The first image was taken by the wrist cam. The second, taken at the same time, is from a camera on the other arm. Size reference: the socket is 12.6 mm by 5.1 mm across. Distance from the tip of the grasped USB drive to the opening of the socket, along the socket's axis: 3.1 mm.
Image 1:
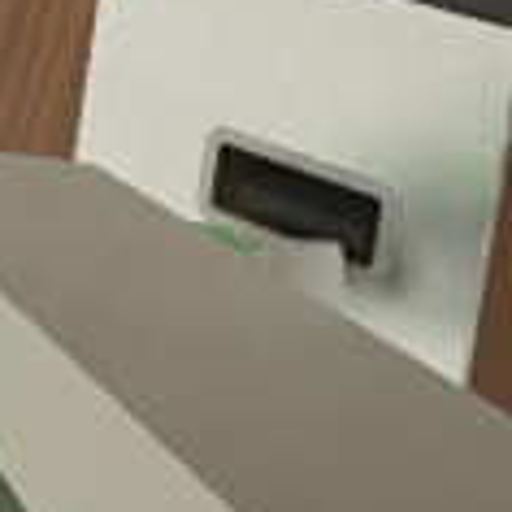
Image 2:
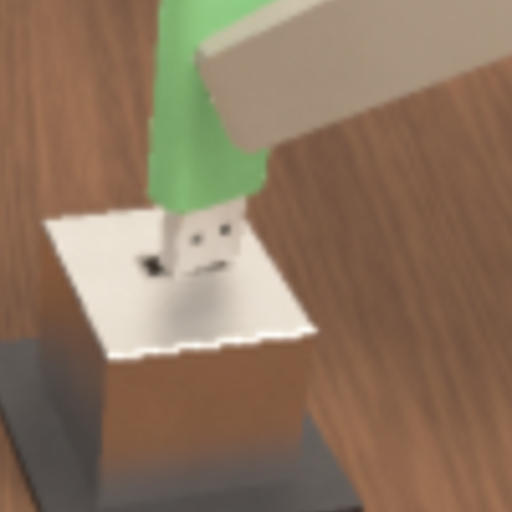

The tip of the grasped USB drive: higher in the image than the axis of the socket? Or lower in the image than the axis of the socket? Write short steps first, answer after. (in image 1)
Tip at (265, 270), socket at (293, 203)
Gap along the axis ≈ 3.1 mm
Pushed straight in, it lands at (294, 266)
Its miss has a component of 63.1 px toward the bottom of the picture
Scale that way ≈ 15.03 px/mm
Offset = 63.1 / 15.03 = 4.2 mm
Answer: lower

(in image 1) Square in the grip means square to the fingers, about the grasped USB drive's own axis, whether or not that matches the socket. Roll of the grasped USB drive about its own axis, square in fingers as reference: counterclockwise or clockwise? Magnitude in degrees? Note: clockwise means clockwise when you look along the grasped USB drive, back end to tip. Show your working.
Across its tip, its midline runs from (261, 237) to (269, 303)
Square in the fingers, that would run from (272, 240) to (258, 300)
So it's rolled about 22° counterclockwise
Answer: counterclockwise, 22°

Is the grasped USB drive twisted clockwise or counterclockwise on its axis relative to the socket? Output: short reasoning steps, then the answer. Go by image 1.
Across its tip, its midline runs from (261, 237) to (269, 303)
Matched to the socket, that would run from (270, 239) to (260, 301)
So it's rolled about 17° counterclockwise
Answer: counterclockwise

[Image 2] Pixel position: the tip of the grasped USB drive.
(199, 259)

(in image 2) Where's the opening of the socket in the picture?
(184, 262)

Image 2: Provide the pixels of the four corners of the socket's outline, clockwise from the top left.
(139, 258), (218, 249), (228, 267), (149, 276)

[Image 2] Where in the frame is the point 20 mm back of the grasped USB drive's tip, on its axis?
(210, 142)

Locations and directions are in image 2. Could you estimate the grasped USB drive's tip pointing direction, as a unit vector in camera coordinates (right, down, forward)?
[-0.03, 0.77, 0.64]

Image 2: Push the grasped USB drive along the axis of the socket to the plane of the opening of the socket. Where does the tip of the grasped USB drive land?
(197, 277)
